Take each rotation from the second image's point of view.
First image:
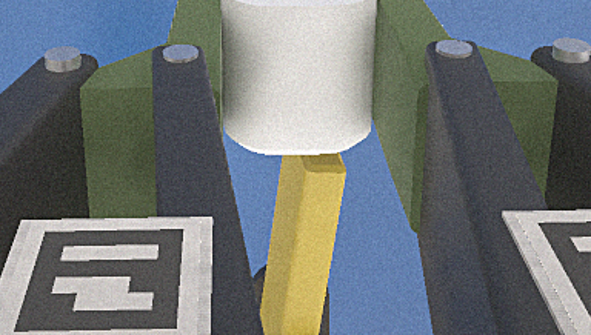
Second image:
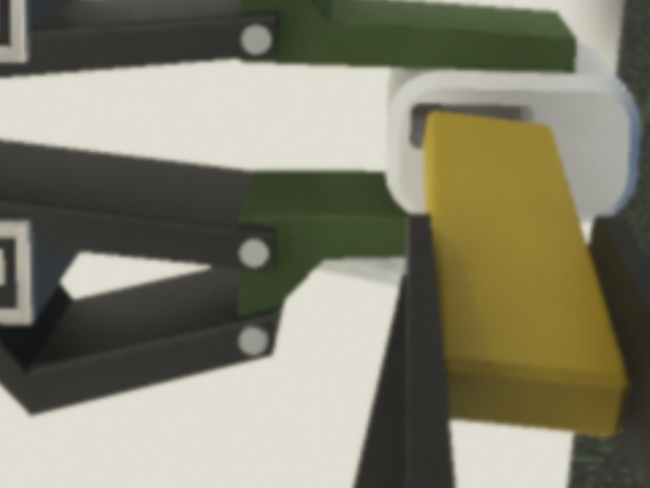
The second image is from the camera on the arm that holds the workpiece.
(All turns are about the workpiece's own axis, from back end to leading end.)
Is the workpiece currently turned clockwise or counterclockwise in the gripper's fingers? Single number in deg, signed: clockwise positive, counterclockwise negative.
6
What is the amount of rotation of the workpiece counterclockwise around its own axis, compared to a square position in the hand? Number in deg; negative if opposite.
-6
